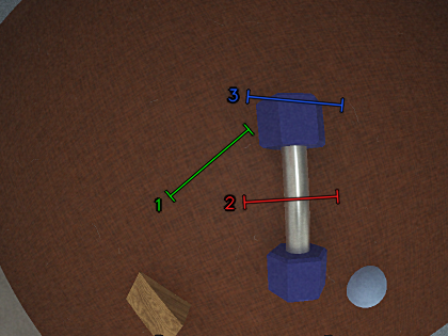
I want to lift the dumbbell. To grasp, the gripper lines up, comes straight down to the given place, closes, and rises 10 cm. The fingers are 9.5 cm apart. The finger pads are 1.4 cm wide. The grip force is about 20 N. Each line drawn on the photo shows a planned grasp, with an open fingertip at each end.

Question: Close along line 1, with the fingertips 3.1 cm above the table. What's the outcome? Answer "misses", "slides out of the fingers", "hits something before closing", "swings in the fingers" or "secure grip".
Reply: misses
